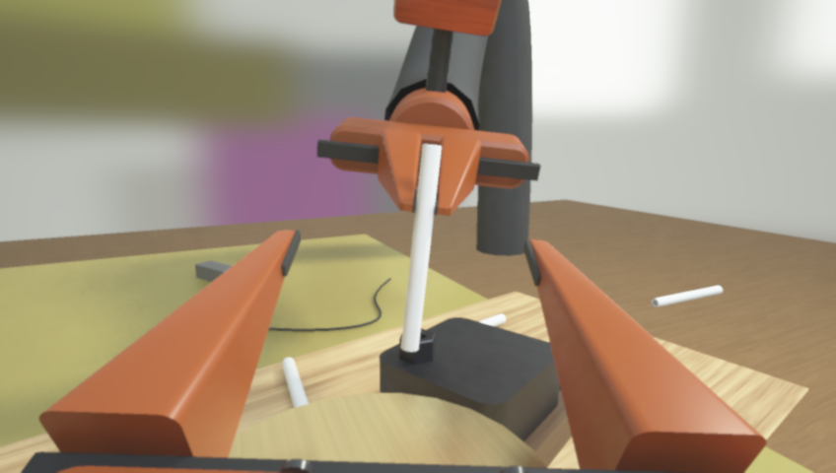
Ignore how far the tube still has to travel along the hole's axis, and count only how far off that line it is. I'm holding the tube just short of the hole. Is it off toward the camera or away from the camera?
It's off toward the camera.
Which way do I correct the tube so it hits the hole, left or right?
right
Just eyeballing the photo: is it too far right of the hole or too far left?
It's too far left.
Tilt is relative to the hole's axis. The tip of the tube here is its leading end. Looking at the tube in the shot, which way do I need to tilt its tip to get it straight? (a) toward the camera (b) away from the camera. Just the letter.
b
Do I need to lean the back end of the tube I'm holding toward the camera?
Yes.
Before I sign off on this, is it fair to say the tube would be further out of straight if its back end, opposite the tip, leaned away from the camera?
Yes
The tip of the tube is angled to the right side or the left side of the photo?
It is angled to the left side.
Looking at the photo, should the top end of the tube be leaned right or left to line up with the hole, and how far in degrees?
Left, 6°
